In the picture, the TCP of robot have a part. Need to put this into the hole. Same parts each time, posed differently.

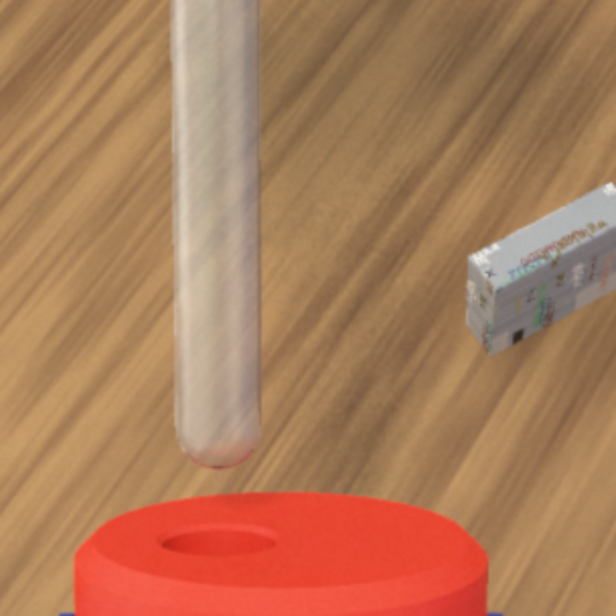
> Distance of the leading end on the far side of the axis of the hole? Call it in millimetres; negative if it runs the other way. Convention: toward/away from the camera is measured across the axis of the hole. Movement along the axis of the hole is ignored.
0.0
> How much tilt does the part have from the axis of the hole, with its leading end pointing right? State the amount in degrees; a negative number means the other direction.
0
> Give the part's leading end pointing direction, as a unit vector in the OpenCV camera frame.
[0.00, 0.99, 0.13]

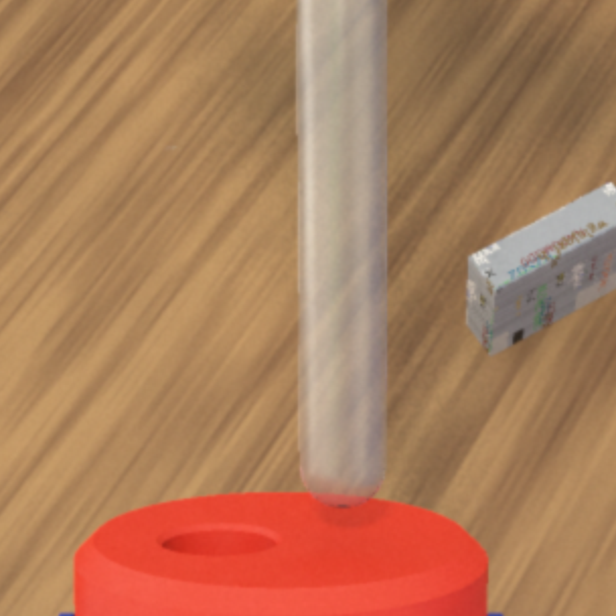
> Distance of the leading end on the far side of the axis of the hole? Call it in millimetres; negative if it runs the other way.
-2.8
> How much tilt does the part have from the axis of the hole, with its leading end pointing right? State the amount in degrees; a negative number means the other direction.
0
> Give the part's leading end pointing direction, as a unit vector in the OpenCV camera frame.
[0.01, 0.99, 0.13]

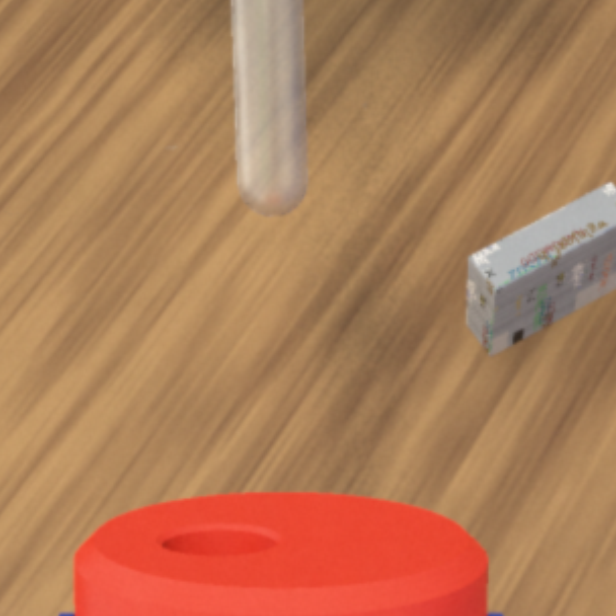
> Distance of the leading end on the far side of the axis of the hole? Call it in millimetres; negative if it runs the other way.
33.9
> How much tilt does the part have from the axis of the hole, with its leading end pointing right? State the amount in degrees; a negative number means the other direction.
2
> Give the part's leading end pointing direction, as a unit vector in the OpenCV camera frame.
[0.03, 0.99, 0.12]

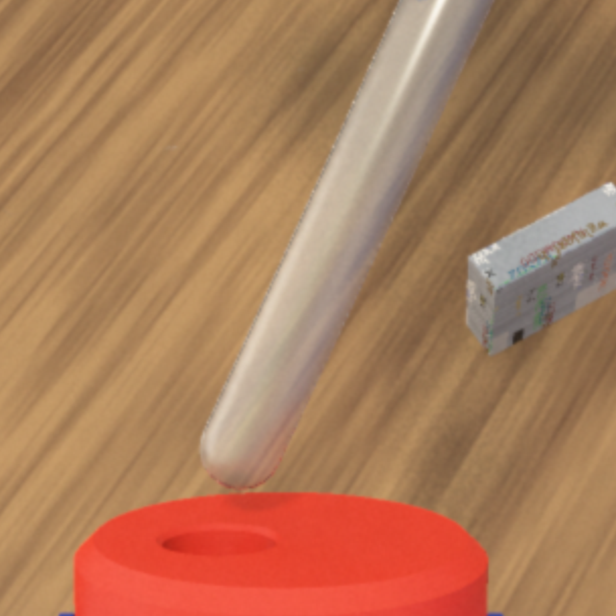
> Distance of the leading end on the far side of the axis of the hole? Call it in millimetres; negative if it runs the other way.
4.1
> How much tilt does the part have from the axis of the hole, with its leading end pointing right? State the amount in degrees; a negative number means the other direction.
-25
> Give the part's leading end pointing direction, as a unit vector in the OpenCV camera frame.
[-0.42, 0.90, 0.10]

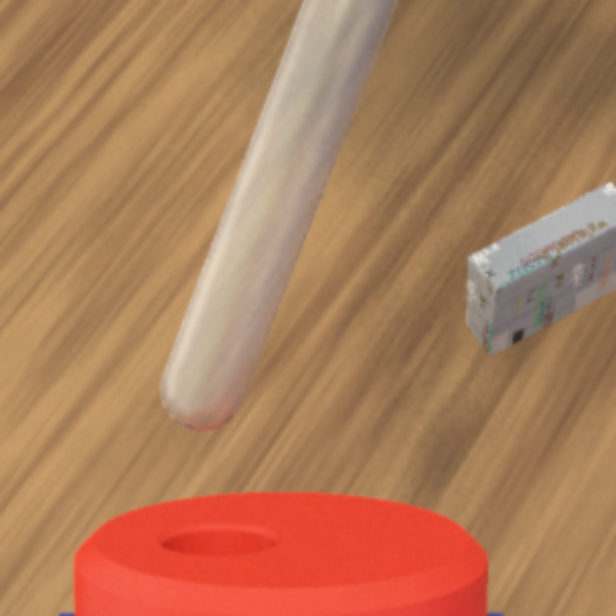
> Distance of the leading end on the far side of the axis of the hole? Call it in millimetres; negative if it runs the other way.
3.7
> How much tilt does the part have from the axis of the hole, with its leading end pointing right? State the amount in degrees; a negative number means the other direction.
-21
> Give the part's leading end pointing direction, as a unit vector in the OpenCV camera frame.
[-0.36, 0.92, 0.15]

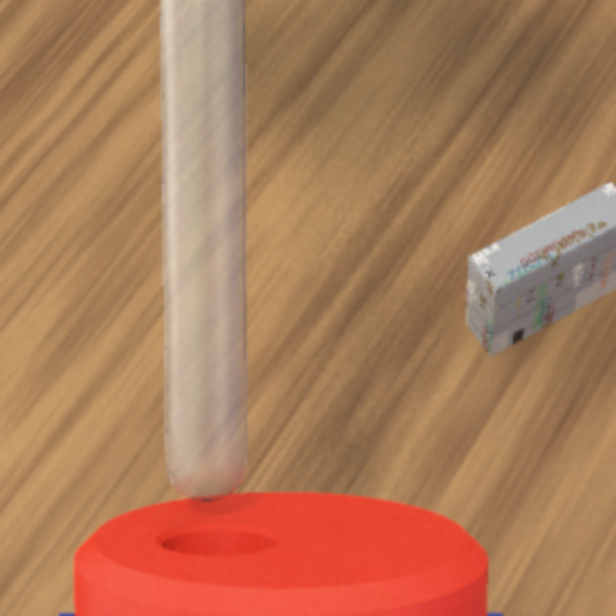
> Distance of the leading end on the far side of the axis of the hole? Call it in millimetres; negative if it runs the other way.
6.7
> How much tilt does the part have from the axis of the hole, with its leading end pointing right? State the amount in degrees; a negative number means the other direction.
0
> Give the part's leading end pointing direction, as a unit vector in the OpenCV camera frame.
[0.00, 0.99, 0.13]

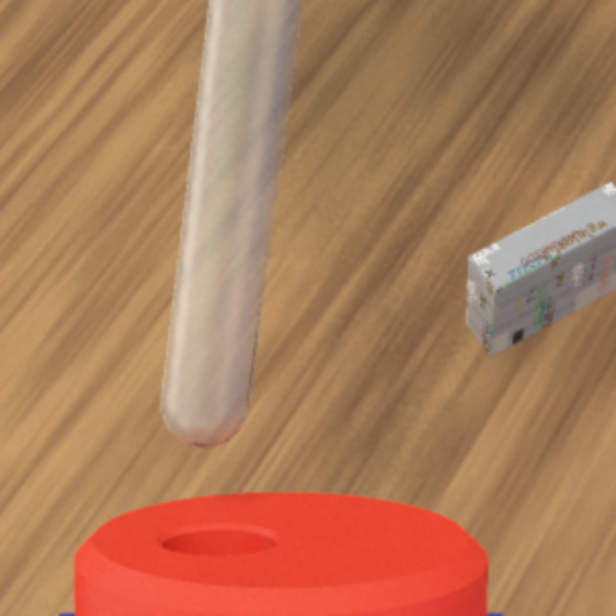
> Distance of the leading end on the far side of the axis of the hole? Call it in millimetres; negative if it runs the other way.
-3.7
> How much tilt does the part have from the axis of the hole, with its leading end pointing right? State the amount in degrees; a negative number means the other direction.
-8
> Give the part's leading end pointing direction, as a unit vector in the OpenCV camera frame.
[-0.13, 0.97, 0.18]

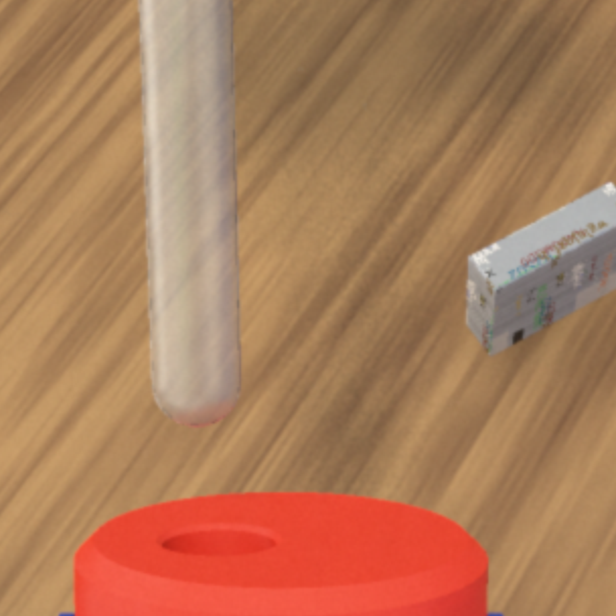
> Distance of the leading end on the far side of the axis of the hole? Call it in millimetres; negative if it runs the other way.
-6.1
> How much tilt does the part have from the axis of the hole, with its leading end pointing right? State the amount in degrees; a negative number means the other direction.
1
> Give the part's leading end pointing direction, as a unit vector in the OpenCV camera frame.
[0.02, 0.99, 0.13]
